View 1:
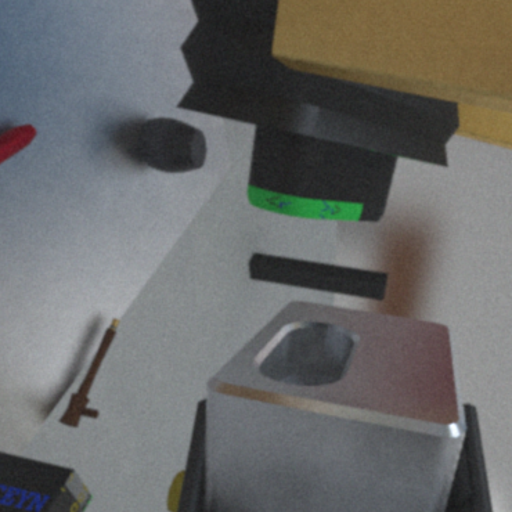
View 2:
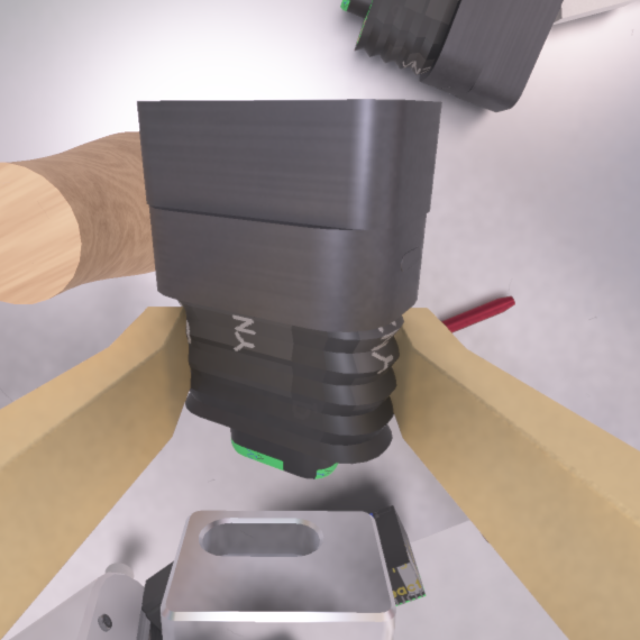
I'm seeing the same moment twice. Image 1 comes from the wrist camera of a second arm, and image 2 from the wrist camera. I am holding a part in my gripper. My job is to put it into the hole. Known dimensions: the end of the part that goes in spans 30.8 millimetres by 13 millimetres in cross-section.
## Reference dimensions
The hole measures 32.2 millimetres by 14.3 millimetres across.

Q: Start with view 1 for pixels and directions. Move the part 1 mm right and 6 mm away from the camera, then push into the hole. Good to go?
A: No. That move goes the wrong way. Swing the part's tail end 5° left, pivoting on its leading end. Turn it 31° counterclockwise, as seen from its tail end. Shift the part 1 mm right and 6 mm towards the camera. Then guide it straight in.
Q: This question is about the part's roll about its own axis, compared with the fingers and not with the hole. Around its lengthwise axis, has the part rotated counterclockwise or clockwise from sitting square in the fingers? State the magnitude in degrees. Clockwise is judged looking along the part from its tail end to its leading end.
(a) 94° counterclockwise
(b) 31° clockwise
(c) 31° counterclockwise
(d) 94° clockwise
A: b
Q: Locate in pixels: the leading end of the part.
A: (319, 212)
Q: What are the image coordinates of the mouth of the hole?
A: (311, 348)
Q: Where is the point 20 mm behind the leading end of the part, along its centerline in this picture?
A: (342, 88)
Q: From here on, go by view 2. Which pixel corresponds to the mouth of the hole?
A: (261, 536)
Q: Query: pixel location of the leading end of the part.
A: (283, 454)
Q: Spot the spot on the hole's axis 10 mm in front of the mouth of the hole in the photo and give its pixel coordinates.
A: (260, 505)
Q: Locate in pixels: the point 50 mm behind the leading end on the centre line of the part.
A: (283, 268)
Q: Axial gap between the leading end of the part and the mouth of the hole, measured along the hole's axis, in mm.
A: 24 mm
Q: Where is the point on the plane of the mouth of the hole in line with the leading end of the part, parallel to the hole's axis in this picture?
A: (283, 530)
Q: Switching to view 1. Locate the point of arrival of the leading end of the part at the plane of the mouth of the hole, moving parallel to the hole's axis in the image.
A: (306, 336)
